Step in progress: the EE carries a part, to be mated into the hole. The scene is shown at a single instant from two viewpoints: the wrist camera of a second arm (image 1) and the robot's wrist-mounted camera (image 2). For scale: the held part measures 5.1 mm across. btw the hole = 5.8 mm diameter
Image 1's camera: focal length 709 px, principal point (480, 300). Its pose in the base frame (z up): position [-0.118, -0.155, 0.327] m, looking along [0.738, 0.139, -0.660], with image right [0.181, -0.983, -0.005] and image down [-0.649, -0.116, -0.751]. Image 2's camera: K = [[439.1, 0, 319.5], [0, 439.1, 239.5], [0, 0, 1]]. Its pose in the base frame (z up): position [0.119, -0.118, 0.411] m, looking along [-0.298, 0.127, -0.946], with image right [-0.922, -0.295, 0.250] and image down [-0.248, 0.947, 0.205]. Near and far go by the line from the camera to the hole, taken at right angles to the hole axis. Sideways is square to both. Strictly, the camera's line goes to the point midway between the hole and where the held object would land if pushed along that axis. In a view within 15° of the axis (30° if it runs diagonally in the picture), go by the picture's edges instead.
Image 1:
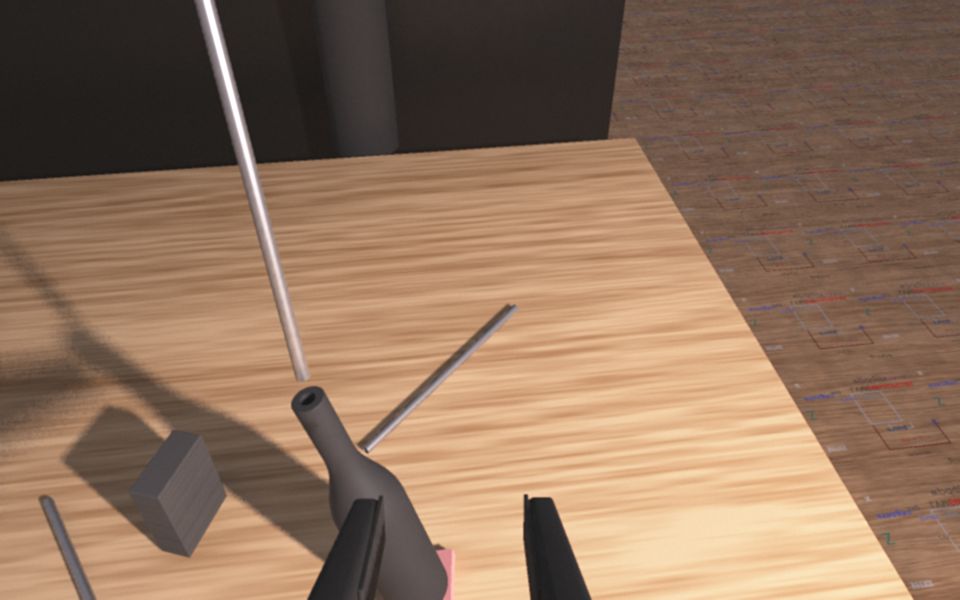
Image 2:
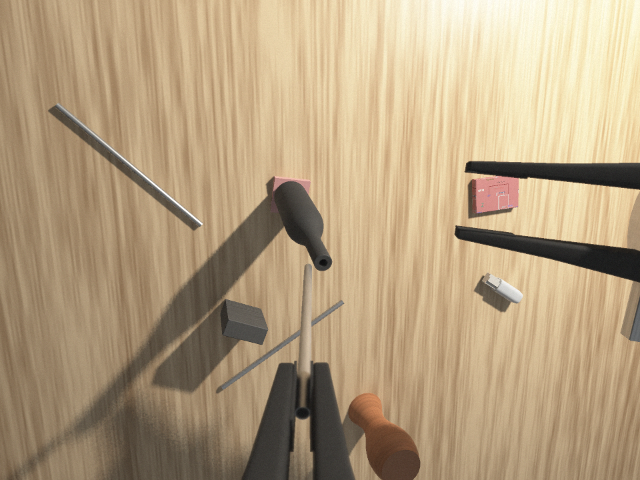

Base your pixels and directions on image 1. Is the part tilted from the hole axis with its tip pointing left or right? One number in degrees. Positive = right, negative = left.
-12

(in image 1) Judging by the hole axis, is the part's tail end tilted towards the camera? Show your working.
If it were straight, the part would be seen about 50° from end-on
It's seen about 59° from end-on
Its tail end leans 59 - 50 = 9° away from the camera, so its tip points towards the camera
Final answer: No

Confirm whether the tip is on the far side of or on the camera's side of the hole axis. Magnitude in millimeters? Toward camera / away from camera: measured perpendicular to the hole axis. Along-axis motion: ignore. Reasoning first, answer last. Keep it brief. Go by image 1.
Image 1: tip at (303, 377), hole at (307, 398)
Image 2: tip at (308, 267), hole at (323, 263)
Let g be the gap along the axis, d the offset away from image 1's camera, and s the offset to the right in image 1
s ≈ 2.3 mm
In image 1 it looks 7.3 mm out along the axis: 0.74 g + 0.67 d = 7.3
In image 2 it looks -10.0 mm across the axis (right is positive): -1.0 d + 0.04 s = -10.0
Solving: g = 0.7 mm, d = 10.1 mm
Final answer: 10.1 mm to the far side
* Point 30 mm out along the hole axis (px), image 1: (271, 337)
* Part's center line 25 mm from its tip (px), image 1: (286, 315)
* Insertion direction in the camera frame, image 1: [0.22, 0.73, 0.64]
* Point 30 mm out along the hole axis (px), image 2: (334, 286)
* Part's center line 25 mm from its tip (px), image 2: (307, 281)
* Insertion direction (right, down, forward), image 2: [-0.22, -0.41, 0.89]
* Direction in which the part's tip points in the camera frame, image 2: [-0.01, -0.28, 0.96]
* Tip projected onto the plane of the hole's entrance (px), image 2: (307, 266)
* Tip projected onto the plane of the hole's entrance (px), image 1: (303, 378)
